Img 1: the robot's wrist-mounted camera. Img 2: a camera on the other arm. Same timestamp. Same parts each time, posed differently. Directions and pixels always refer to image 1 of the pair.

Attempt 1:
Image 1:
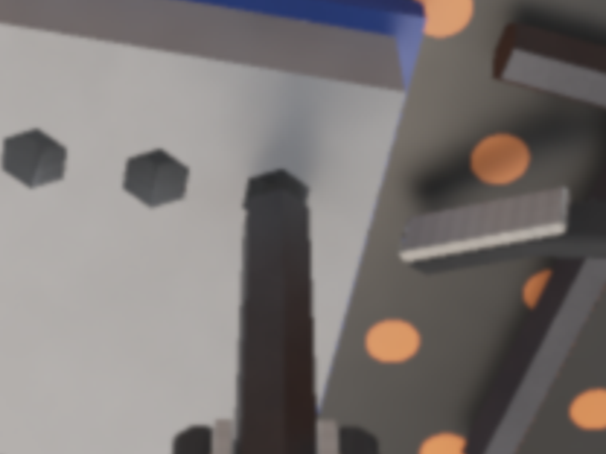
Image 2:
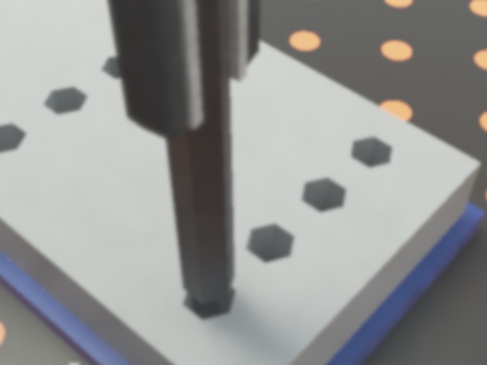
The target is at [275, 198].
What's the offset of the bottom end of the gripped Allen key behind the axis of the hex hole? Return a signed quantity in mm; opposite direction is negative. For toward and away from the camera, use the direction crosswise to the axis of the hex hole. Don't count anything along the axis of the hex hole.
-0.2

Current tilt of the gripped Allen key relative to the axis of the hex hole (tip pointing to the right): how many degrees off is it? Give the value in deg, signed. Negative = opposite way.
0

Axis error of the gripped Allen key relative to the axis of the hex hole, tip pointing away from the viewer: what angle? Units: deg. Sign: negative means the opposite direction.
0

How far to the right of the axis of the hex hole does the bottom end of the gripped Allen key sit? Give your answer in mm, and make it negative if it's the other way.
0.0

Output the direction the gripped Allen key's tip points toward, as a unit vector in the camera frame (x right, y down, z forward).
[0.02, -0.50, 0.86]

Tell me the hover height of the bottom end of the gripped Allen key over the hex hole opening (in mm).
4.1 mm

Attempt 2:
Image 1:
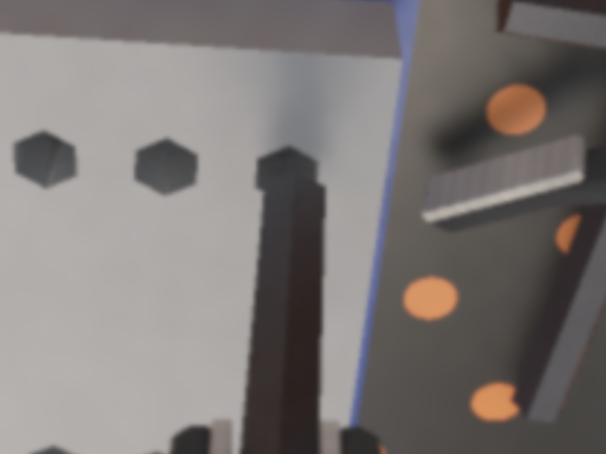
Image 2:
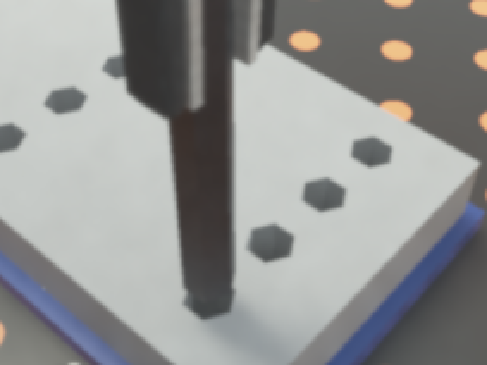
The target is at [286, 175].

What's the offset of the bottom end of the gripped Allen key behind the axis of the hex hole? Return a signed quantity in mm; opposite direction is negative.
-1.2

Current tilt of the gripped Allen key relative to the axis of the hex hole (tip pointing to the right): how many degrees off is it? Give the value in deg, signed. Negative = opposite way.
2

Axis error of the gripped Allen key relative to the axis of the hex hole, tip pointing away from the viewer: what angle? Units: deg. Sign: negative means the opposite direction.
-1

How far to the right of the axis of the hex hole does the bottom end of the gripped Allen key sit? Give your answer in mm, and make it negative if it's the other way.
1.0

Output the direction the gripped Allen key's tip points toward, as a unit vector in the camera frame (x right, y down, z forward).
[0.07, -0.56, 0.82]

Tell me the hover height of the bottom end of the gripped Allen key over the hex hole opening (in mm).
6.3 mm

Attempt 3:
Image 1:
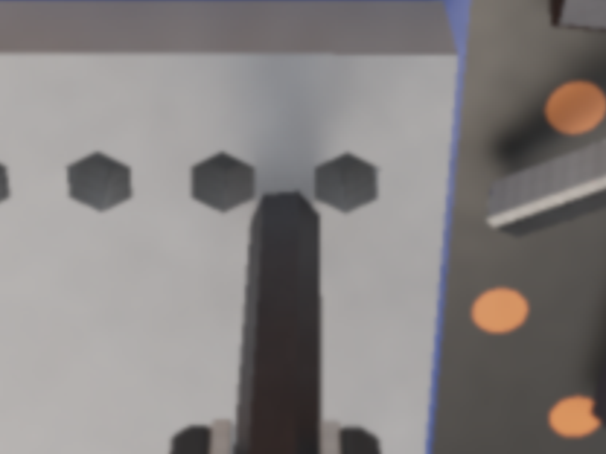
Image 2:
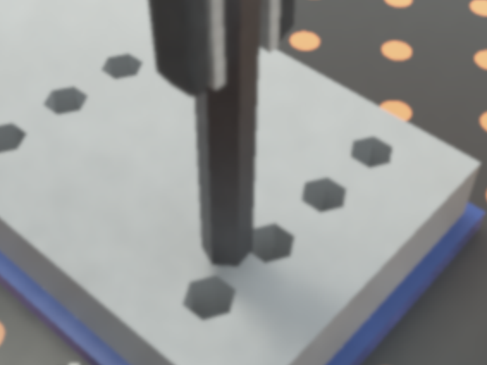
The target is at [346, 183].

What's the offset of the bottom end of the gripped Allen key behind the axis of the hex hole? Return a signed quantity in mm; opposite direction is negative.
2.6

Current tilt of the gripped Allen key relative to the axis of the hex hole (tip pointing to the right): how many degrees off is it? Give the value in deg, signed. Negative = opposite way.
1

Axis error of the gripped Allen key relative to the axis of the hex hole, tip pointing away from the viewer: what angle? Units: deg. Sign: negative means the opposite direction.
0

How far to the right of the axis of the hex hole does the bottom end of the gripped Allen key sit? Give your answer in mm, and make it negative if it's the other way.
-7.7

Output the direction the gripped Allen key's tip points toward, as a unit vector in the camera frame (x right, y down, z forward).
[0.04, -0.50, 0.86]

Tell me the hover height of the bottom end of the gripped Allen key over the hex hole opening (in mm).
2.7 mm

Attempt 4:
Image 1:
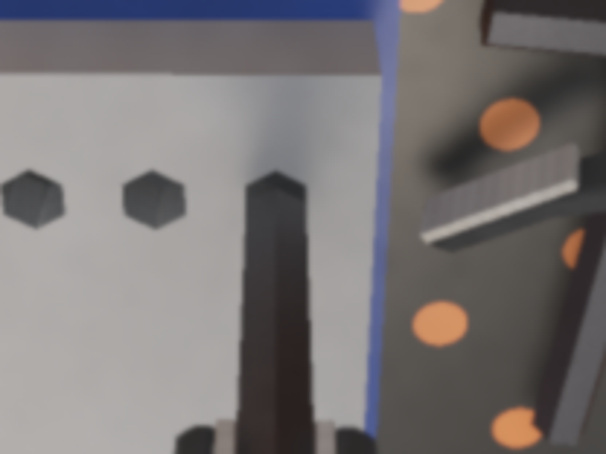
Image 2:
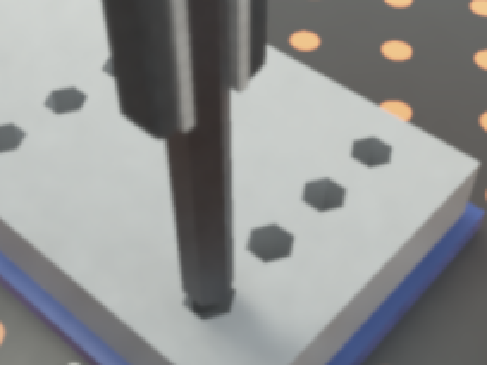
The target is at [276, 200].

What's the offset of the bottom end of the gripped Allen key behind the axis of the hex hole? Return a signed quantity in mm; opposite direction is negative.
0.0

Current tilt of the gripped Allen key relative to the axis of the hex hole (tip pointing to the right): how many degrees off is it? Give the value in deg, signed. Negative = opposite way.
0

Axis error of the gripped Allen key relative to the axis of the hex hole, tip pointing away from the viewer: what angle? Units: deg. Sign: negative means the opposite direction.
0

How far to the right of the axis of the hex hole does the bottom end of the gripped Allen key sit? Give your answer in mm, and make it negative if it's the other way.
0.0

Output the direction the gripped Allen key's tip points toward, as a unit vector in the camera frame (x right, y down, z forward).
[0.02, -0.50, 0.86]

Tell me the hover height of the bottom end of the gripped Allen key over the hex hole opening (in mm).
3.2 mm

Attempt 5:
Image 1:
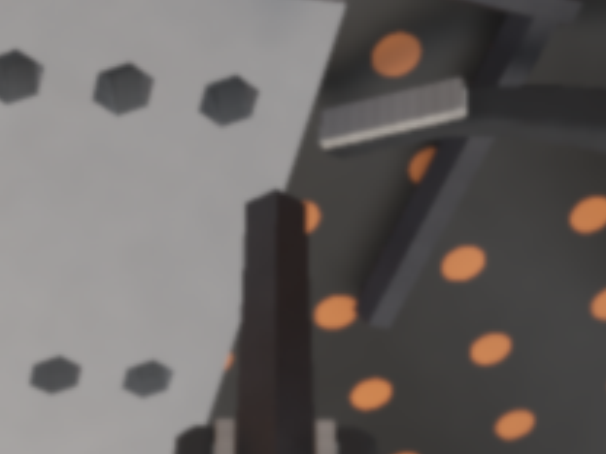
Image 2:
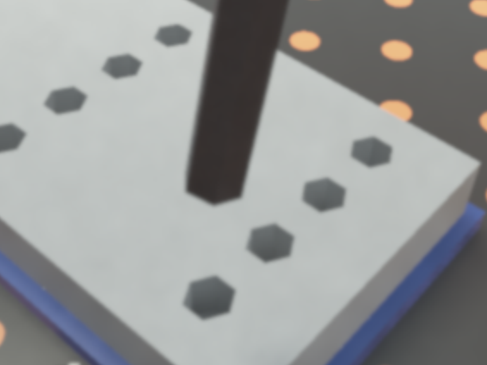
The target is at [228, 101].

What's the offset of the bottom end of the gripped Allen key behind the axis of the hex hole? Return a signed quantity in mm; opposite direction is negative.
-1.9

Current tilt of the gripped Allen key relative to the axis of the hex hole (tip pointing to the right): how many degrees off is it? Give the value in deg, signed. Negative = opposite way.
10

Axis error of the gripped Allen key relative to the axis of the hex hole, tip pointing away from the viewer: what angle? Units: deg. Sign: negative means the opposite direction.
9

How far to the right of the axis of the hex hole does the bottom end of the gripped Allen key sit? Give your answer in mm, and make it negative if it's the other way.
1.4

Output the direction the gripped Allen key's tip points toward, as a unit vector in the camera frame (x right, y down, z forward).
[0.02, -0.50, 0.86]

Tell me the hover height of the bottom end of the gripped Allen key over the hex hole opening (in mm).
28.6 mm

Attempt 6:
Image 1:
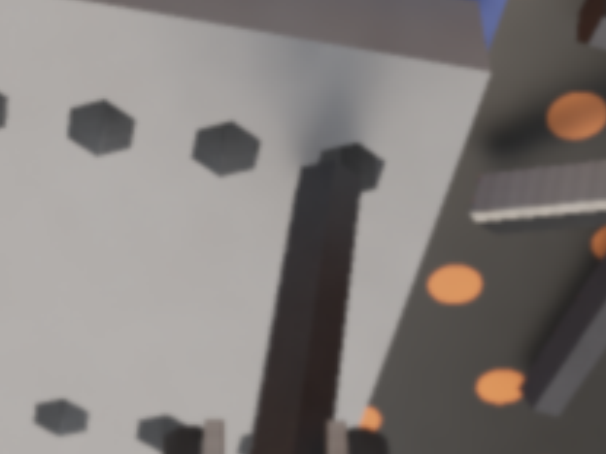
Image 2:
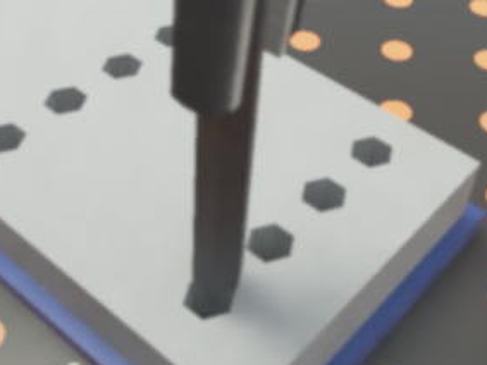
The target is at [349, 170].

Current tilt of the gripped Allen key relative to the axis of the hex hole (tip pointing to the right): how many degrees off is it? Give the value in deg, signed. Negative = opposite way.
5

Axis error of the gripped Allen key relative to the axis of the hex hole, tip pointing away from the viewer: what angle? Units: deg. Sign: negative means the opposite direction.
1

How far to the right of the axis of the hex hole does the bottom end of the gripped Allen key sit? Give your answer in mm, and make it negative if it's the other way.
-2.6

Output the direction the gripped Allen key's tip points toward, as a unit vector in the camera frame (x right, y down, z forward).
[0.14, -0.60, 0.78]

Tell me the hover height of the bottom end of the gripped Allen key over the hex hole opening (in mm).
2.7 mm
